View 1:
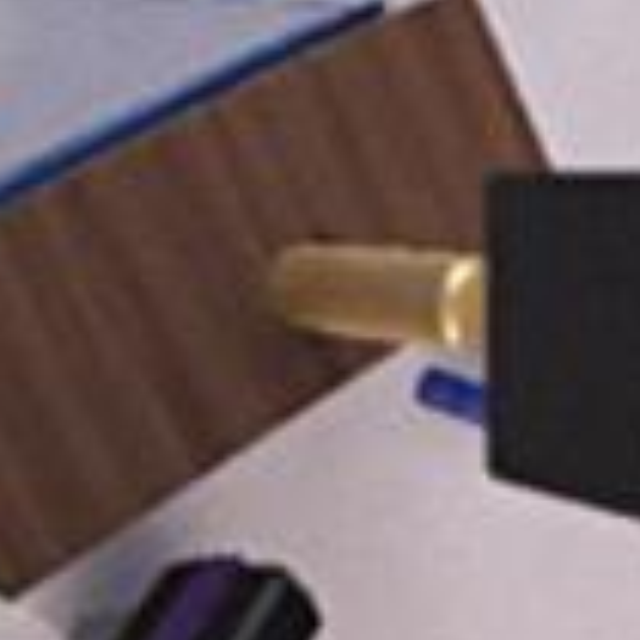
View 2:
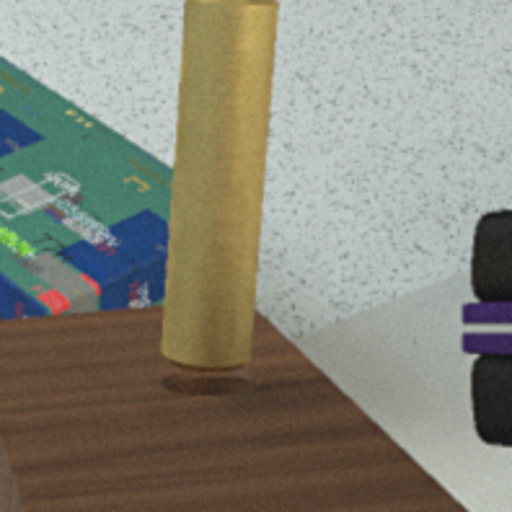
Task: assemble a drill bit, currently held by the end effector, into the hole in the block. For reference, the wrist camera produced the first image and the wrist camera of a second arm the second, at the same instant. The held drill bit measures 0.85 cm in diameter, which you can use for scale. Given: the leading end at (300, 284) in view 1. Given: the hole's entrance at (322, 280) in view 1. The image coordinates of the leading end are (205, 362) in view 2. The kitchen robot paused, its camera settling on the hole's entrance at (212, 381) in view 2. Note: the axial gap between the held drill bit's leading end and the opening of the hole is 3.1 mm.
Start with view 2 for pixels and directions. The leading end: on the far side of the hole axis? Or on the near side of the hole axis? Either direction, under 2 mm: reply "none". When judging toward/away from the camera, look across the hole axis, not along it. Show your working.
View 2: leading end at (205, 362), hole at (212, 381)
View 1: leading end at (300, 284), hole at (322, 280)
Let g be the gap along the axis, d the offset away from view 2's camera, and s the offset to the right in view 2
s ≈ -0.6 mm
In view 2 it looks 1.8 mm out along the axis: 0.96 g + 0.27 d = 1.8
In view 1 it looks -2.3 mm out along the axis: 0.47 g + 0.87 d + 0.14 s = -2.3
Solving: g = 3.1 mm, d = -4.2 mm
Answer: near side
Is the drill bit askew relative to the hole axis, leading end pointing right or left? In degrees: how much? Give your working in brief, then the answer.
Leading end at (205, 362)
30 mm back along its center line: (228, 44)
If it were straight, that would be at (190, 43)
The difference has a component of 38.2 px right
At about 11.06 px/mm, that's 38.2 / 11.06 = 3.5 mm
Its tail end leans asin(3.5 / 30) = 7° that way, so its leading end points left
Answer: left, 7 degrees
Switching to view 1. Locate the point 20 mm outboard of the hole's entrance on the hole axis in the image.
(418, 266)
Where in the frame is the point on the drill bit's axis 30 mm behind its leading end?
(456, 303)
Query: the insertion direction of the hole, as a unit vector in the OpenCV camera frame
[-0.65, 0.12, 0.75]
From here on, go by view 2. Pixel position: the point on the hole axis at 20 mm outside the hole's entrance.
(202, 178)
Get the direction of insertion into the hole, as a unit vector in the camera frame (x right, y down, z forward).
[0.06, 0.97, 0.24]
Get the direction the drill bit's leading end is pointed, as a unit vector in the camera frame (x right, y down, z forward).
[-0.06, 0.96, 0.27]
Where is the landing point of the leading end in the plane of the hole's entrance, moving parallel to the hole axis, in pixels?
(207, 393)
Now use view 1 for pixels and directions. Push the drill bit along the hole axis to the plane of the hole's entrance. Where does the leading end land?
(288, 286)
